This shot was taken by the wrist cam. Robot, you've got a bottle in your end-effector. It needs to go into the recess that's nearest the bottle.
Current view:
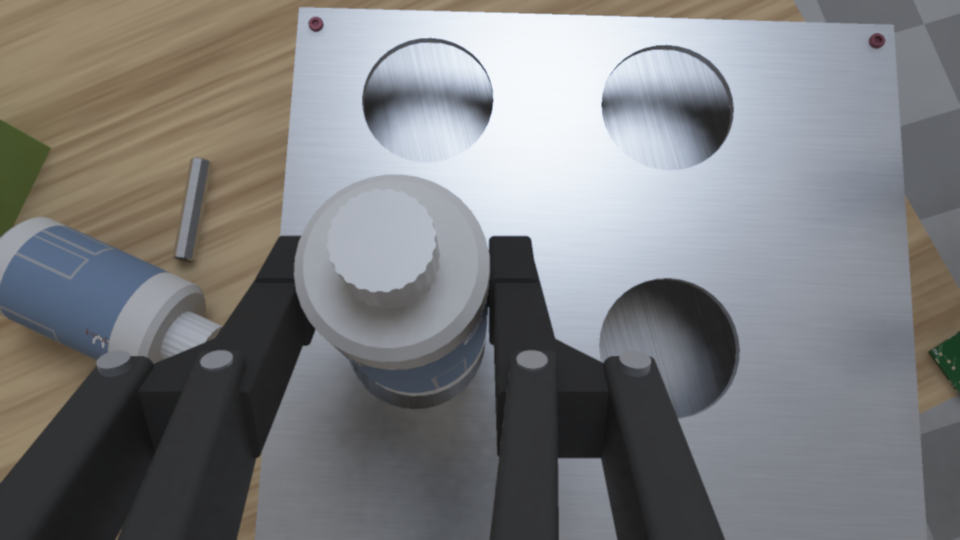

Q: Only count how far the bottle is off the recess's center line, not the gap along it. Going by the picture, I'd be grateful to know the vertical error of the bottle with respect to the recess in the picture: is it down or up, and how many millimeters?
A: Up, 1.4 mm

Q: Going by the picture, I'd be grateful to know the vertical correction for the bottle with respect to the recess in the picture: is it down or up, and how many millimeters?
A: Down, 1.4 mm

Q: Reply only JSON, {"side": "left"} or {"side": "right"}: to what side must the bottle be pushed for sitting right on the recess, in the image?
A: {"side": "left"}

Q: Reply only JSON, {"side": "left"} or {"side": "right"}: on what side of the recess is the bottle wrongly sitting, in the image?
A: {"side": "right"}

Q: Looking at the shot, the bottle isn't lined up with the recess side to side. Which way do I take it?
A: Left

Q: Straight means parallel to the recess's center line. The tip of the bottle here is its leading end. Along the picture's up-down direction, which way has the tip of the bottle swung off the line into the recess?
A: Downward
